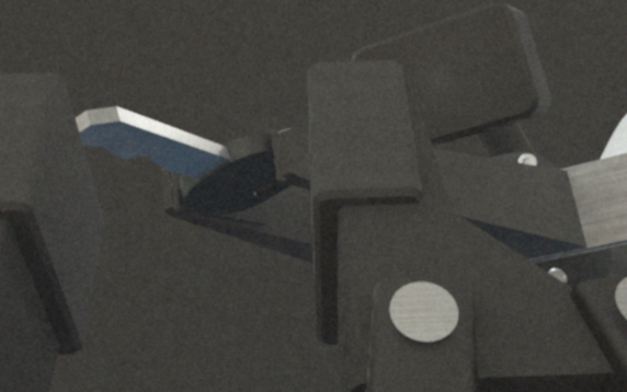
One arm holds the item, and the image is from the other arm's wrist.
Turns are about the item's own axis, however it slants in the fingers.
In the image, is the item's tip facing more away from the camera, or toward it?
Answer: Toward
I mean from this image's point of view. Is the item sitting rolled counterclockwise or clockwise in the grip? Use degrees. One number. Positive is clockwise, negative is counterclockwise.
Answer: -15
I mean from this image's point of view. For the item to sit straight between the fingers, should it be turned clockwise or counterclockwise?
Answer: Clockwise
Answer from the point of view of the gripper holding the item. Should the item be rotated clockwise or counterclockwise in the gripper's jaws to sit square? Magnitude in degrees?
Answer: Counterclockwise, 15°
